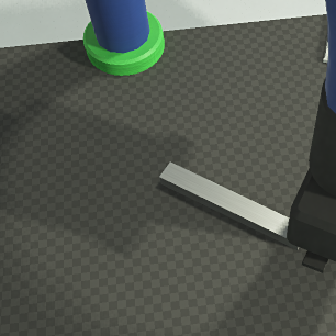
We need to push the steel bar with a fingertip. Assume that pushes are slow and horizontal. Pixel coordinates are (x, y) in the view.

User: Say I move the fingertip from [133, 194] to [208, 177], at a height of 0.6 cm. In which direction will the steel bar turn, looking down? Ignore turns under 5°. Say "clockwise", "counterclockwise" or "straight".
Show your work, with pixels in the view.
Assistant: In the view, it goes mostly right.
The center of mass is at [232, 204].
The push's line passes above the center of mass.
Pushing right, above the center of mass, turns it clockwise.
Answer: clockwise
